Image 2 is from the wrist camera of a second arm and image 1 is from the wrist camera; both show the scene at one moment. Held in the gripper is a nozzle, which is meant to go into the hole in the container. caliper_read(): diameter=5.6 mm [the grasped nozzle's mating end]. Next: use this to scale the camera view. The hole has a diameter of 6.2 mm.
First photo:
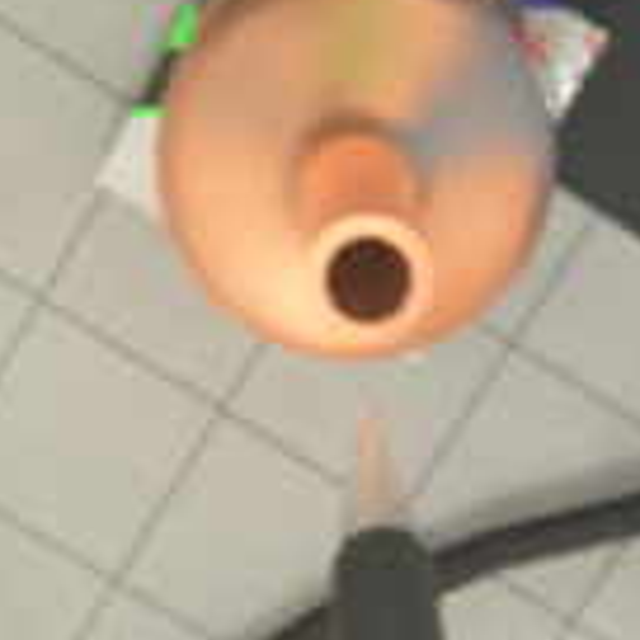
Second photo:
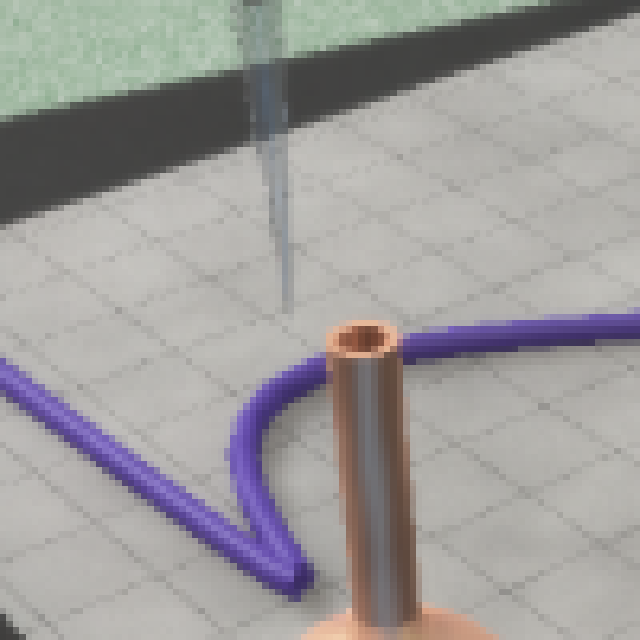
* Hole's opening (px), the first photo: x=368, y=280
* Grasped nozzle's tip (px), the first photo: x=368, y=414
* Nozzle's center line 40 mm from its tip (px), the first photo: x=383, y=577
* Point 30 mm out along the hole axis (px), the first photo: x=378, y=374
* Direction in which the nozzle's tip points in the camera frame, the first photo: [0.00, -0.36, 0.93]
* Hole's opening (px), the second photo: x=362, y=338
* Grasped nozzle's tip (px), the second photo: x=291, y=314
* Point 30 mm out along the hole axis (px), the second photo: x=340, y=97
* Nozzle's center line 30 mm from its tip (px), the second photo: x=263, y=72
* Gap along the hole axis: 1.8 mm
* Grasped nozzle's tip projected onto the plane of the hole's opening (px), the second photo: x=292, y=327
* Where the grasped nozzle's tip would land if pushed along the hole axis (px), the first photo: x=368, y=408

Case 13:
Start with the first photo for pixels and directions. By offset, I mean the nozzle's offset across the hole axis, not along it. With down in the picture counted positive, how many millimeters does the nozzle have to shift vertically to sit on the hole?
-9.0 mm

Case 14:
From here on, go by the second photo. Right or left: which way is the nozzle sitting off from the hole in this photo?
left

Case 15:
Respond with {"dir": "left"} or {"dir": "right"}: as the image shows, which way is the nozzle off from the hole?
{"dir": "left"}
